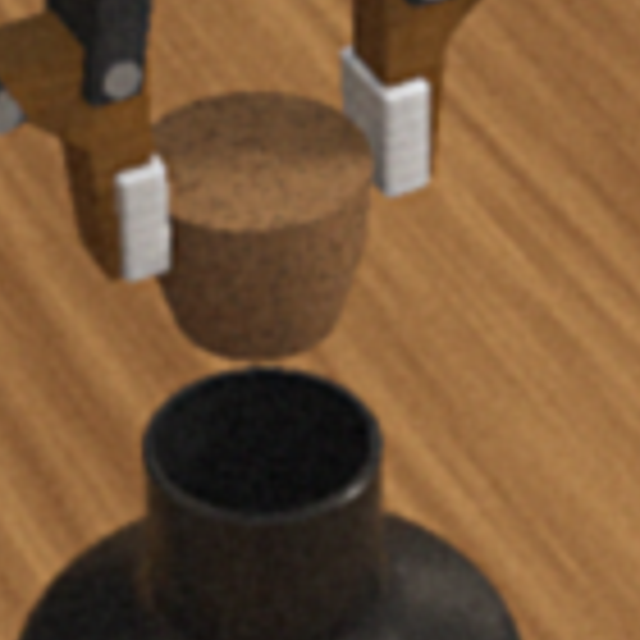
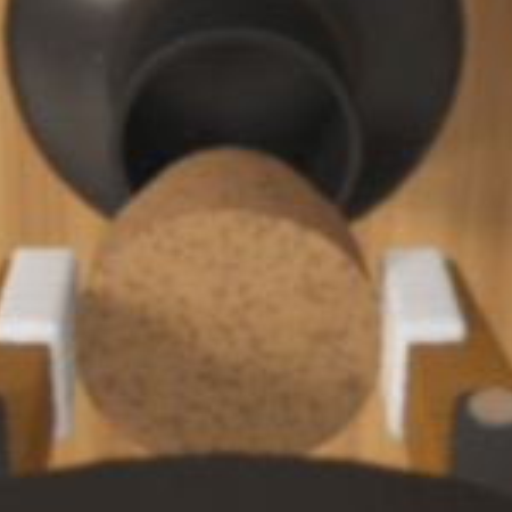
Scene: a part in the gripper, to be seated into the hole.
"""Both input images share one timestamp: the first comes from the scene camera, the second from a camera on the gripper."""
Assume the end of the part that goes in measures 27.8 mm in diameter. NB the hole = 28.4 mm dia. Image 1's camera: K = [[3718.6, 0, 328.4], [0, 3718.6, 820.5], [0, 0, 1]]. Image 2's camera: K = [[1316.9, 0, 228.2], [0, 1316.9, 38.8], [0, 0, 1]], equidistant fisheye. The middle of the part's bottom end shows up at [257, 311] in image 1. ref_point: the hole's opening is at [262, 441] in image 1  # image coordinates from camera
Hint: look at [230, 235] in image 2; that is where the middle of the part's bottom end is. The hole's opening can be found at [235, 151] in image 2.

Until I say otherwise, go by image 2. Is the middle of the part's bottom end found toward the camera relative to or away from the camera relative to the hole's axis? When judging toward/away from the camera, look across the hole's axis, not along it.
Away
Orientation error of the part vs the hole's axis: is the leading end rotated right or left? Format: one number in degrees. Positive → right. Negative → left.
0
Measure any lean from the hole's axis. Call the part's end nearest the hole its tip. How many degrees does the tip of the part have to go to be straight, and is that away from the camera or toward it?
2°, away from the camera
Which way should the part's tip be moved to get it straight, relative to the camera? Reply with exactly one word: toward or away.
away
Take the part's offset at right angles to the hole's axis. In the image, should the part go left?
No
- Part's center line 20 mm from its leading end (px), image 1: [252, 179]
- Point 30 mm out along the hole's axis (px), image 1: [256, 256]
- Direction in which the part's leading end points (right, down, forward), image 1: [0.02, 0.71, 0.70]
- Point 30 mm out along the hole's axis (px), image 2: [237, 264]
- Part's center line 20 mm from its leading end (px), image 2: [228, 332]
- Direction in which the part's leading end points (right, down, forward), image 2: [0.01, -0.33, 0.94]
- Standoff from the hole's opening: 19.8 mm
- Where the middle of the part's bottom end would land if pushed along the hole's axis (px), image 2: [229, 164]
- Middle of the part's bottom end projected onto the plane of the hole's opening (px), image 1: [260, 431]
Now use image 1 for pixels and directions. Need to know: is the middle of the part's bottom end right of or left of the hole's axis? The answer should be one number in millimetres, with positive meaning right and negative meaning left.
-0.1
